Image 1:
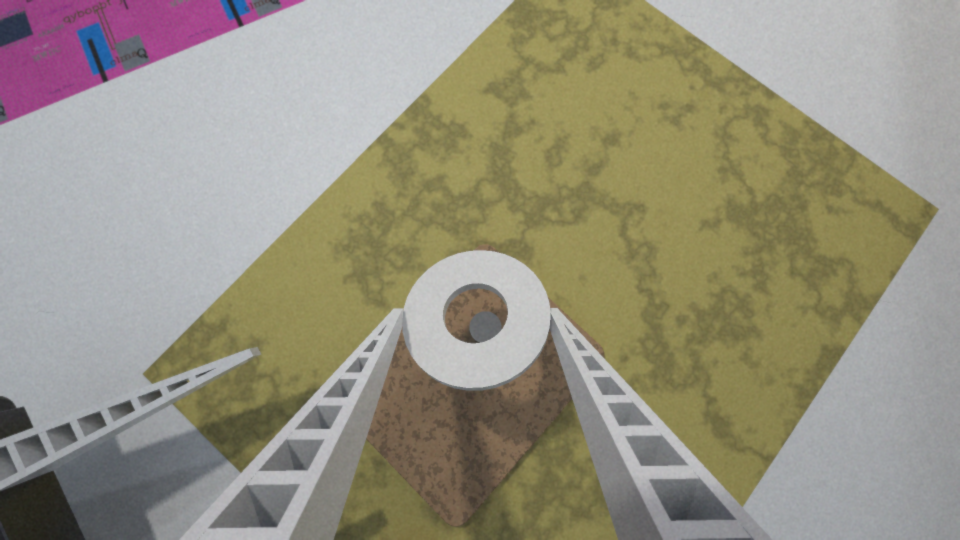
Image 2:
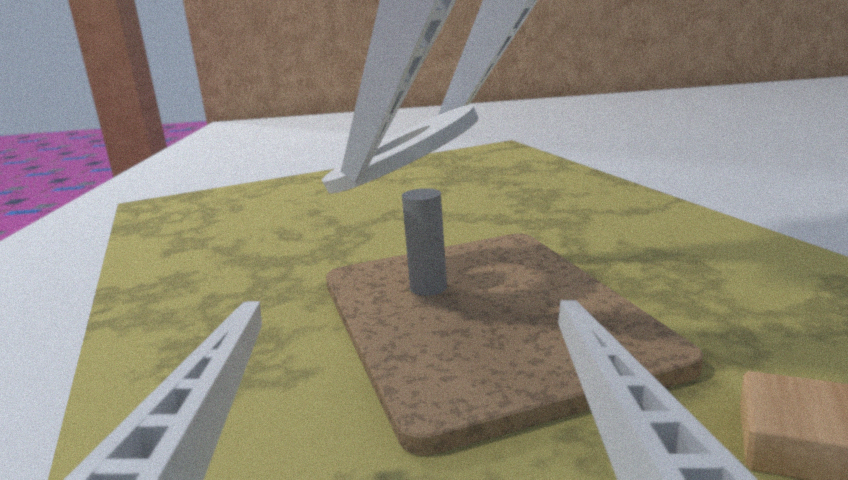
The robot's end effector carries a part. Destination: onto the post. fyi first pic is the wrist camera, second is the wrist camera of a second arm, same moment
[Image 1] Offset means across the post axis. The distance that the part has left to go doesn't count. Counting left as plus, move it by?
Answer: -4.1 mm

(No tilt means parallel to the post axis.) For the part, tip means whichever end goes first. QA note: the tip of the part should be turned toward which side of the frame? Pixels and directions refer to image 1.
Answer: Left

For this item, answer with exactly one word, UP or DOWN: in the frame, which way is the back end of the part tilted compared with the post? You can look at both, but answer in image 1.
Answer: UP

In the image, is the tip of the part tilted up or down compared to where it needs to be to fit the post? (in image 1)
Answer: down

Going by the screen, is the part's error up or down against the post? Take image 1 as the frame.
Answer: The error is up on the screen.

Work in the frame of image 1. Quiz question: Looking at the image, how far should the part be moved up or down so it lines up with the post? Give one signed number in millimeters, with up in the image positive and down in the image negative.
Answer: -4.0 mm

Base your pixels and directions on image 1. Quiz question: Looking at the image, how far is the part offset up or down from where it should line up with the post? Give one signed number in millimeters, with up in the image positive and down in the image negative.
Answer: +4.0 mm
